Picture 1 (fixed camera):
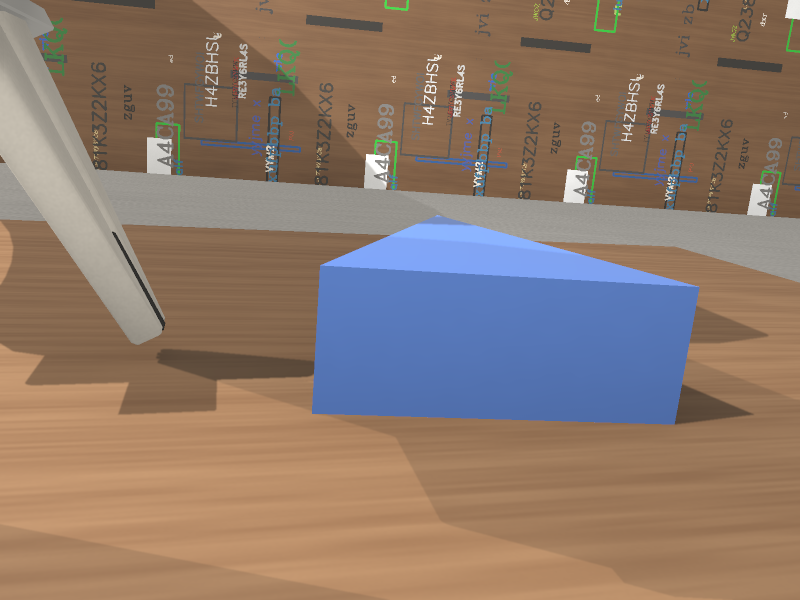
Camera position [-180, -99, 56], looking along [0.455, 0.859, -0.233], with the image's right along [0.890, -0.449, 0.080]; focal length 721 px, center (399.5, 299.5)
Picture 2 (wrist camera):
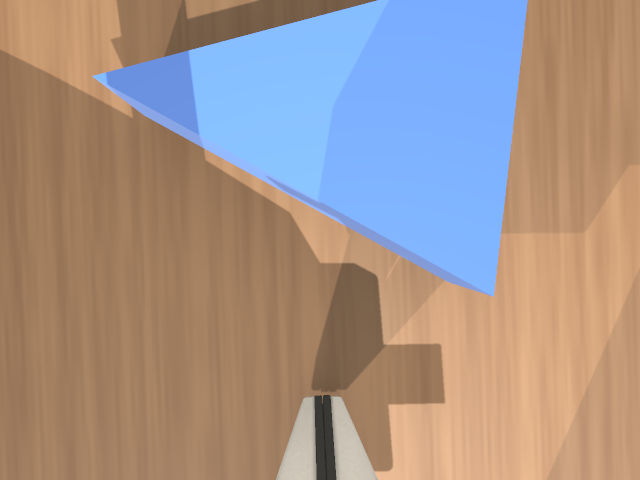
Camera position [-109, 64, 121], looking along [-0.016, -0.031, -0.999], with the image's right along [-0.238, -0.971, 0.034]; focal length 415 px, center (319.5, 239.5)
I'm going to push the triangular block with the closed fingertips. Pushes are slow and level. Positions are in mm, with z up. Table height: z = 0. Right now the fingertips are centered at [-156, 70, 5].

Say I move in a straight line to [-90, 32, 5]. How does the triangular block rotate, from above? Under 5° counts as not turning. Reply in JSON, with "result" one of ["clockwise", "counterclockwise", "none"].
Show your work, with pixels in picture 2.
The push goes from [322, 403] to [398, 145].
In picture 2, it goes mostly up.
The center of mass is at [366, 128]. Projected to the push's height, it's at [360, 138].
The push's line passes right of the center of mass.
Pushing up, right of the center of mass, turns it counterclockwise.
Answer: {"result": "counterclockwise"}
